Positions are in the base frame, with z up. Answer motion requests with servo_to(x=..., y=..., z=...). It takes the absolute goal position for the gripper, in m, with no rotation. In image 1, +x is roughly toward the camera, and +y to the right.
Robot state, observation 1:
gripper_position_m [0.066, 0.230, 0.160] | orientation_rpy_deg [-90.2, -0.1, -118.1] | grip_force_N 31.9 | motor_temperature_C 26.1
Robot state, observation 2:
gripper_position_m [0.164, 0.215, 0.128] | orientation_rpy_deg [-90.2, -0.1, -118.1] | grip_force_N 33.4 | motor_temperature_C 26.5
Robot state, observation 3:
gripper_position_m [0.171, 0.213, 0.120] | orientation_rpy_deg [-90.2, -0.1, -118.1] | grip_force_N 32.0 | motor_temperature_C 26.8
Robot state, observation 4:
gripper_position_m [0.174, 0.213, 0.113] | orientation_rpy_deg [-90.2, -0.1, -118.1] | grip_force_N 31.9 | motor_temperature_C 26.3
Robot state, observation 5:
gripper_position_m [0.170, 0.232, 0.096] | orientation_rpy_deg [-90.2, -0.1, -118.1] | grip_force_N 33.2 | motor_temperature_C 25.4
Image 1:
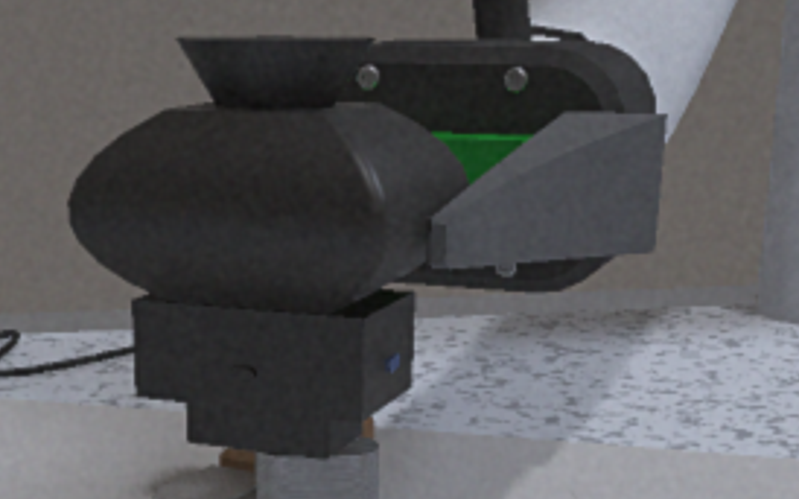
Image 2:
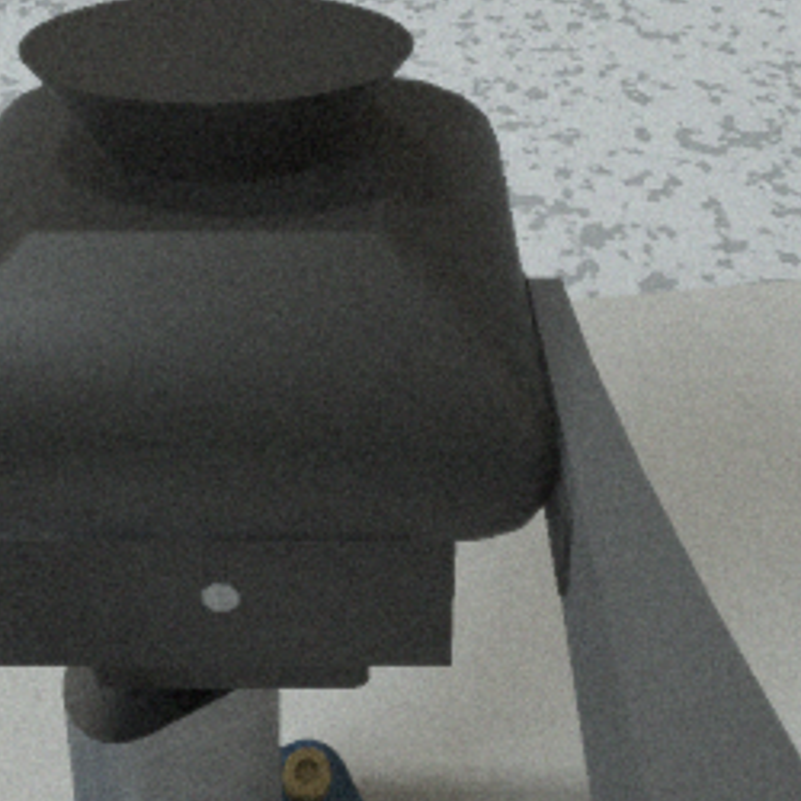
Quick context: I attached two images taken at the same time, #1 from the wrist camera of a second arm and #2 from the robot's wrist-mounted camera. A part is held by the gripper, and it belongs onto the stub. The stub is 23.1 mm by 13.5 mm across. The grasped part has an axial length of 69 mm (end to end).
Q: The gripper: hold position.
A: servo_to(x=0.170, y=0.232, z=0.096)

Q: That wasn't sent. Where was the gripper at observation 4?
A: [0.174, 0.213, 0.113]
